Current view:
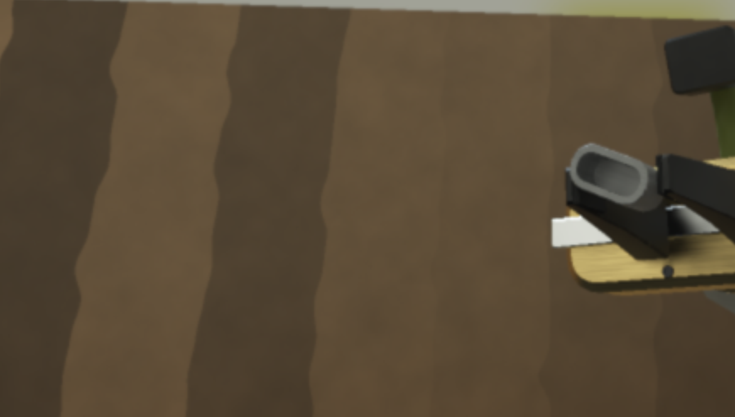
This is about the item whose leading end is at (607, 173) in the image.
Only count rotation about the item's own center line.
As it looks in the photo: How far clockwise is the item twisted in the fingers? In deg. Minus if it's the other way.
26
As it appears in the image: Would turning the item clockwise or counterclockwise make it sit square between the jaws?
Counterclockwise
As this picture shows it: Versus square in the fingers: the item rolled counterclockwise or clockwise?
Clockwise
